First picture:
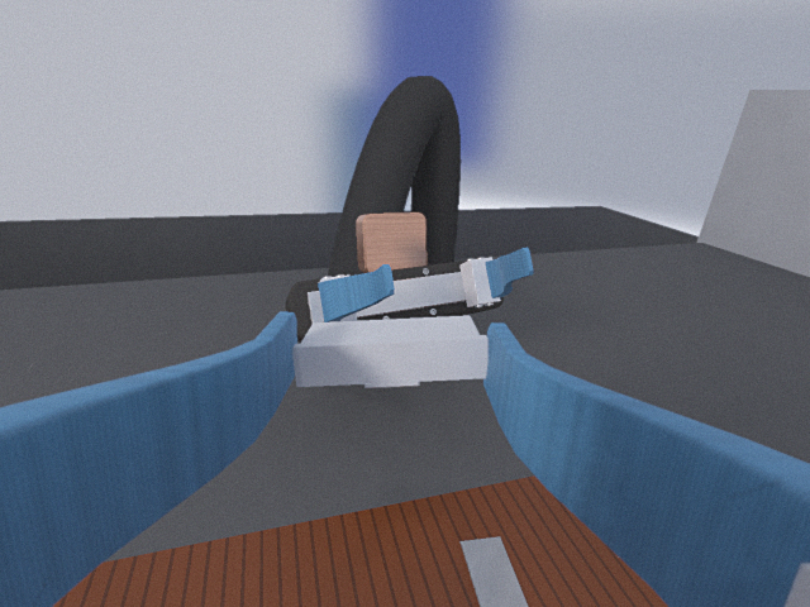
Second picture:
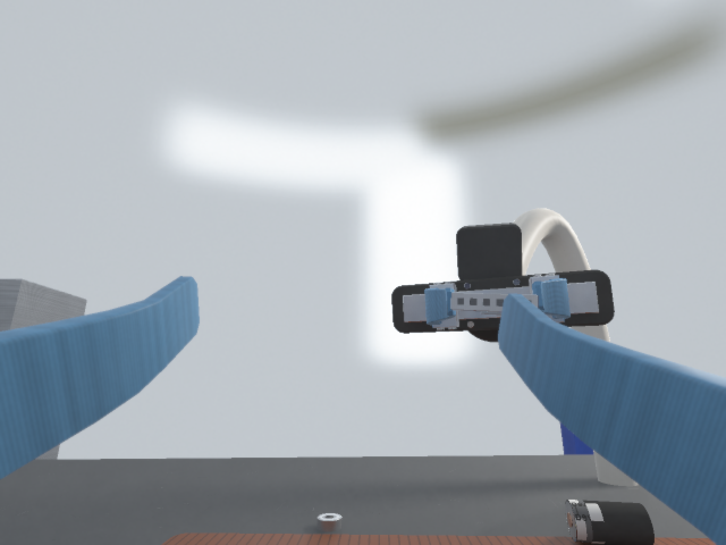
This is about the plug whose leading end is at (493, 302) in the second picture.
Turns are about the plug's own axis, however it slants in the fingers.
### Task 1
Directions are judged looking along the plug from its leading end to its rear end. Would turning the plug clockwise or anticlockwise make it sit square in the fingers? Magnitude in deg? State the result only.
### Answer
Anticlockwise, 6°
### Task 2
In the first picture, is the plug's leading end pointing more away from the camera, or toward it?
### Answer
Away
